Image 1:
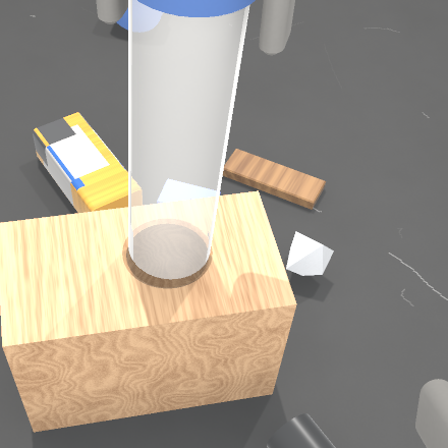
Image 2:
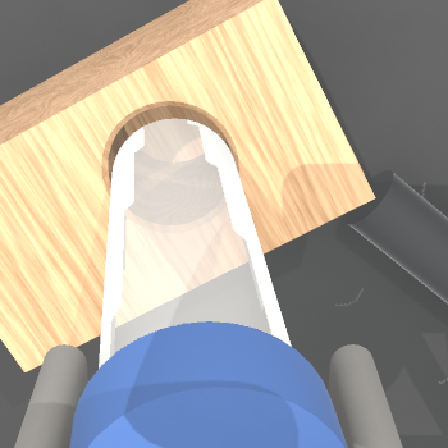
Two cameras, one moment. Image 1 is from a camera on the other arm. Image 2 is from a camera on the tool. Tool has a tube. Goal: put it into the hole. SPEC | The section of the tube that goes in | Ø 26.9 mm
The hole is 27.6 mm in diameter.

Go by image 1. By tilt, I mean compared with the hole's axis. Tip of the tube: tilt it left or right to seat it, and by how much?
Right by 2°

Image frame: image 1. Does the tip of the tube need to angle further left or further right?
Further right

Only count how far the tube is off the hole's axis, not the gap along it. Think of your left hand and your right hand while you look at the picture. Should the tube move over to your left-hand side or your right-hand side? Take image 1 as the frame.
It should move over to the left-hand side.

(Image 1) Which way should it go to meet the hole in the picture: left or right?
Left

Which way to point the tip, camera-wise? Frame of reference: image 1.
Toward the camera.

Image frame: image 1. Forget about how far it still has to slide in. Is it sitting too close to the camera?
Yes
